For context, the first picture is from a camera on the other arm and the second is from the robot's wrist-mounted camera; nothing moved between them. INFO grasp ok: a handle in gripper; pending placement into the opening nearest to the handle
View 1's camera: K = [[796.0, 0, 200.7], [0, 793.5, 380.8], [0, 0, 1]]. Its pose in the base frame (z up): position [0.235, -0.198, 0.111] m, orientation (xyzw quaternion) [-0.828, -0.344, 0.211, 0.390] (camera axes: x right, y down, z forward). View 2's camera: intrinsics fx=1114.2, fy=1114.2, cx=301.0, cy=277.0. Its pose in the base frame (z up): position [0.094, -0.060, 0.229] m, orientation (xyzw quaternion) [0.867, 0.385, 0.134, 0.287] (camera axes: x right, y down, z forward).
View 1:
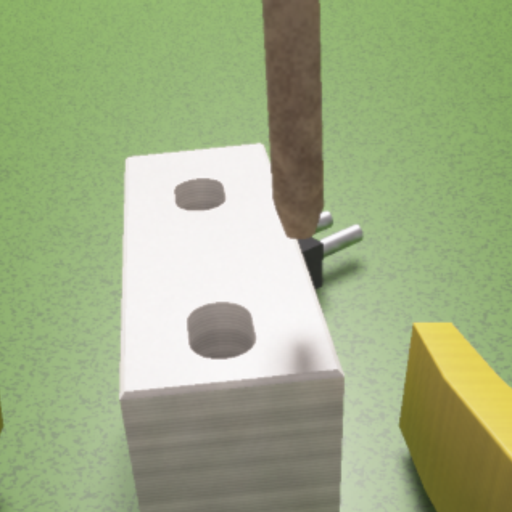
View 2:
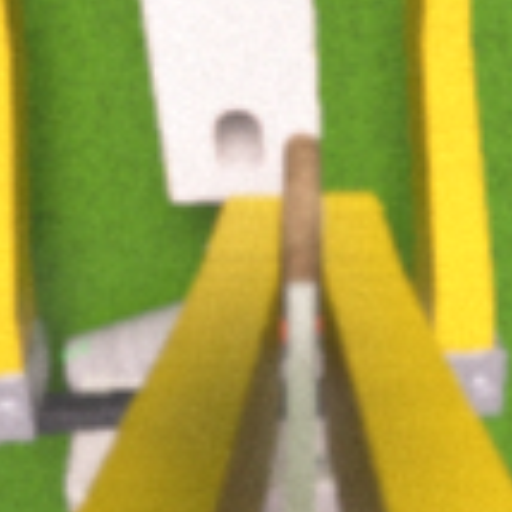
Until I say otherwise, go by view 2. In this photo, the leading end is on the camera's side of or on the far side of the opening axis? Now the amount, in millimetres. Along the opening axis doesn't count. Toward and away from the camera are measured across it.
Camera's side, 5.0 mm

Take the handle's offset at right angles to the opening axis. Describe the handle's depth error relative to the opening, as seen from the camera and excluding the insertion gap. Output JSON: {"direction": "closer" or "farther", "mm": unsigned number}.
{"direction": "closer", "mm": 5.0}

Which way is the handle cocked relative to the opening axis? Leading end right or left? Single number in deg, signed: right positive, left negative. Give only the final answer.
1.0

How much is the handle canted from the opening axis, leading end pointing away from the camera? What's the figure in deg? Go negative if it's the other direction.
8.9

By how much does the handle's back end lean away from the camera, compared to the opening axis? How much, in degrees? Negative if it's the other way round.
-8.9

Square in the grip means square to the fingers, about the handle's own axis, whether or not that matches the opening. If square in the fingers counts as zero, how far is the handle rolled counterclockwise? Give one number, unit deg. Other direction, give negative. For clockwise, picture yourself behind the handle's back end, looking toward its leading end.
0.0

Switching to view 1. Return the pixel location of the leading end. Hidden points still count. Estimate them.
(298, 231)

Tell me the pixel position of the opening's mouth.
(220, 329)

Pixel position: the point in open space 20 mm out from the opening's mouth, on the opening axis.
(210, 195)

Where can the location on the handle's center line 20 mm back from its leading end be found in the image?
(292, 73)

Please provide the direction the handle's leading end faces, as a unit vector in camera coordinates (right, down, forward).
[0.09, 0.87, 0.48]

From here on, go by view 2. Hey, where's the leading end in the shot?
(301, 154)

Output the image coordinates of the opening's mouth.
(239, 143)

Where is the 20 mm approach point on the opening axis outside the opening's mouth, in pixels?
(235, 202)

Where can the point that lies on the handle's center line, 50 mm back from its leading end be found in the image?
(301, 292)

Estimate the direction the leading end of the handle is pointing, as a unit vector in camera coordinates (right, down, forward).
[0.00, -0.47, 0.88]

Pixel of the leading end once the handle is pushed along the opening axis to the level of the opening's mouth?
(300, 121)

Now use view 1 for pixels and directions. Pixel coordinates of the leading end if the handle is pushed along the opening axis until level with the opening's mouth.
(299, 305)
